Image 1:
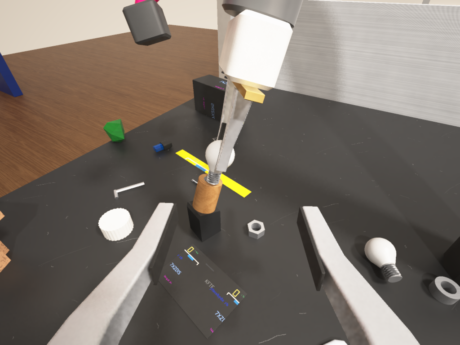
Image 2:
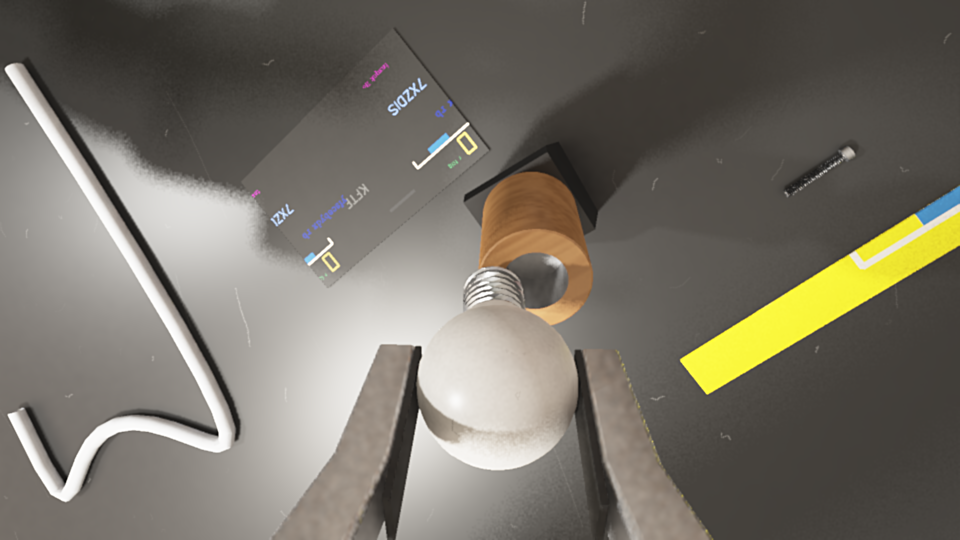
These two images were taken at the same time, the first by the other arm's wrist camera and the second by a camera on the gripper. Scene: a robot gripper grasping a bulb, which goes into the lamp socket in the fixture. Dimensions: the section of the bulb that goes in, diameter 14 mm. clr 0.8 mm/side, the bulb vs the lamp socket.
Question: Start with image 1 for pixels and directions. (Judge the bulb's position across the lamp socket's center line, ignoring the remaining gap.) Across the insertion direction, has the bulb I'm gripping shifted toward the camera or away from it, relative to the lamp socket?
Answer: It has shifted toward the camera.
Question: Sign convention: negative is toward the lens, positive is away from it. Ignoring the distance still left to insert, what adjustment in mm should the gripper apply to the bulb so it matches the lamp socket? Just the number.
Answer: 10
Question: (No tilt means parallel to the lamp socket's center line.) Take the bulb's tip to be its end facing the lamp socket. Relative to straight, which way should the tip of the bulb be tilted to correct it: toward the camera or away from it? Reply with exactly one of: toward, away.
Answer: away
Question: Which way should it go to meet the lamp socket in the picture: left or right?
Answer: Left
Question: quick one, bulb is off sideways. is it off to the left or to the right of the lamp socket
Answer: to the right
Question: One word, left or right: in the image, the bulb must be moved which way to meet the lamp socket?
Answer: left
